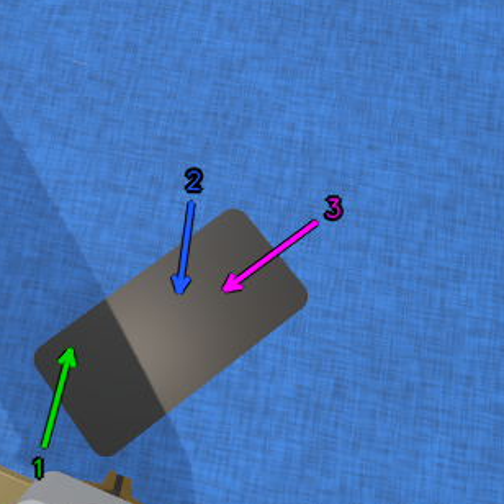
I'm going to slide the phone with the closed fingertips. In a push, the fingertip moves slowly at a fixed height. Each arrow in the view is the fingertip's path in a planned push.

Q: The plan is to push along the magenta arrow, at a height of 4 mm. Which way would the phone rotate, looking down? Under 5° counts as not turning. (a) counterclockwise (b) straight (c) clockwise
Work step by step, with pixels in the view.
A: The push goes from (315, 222) to (225, 289).
In the view, it goes mostly left.
The center of mass is at (172, 327).
The push's line passes through the center of mass.
Pushing left, through the center of mass, slides it with almost no turn.
Answer: b
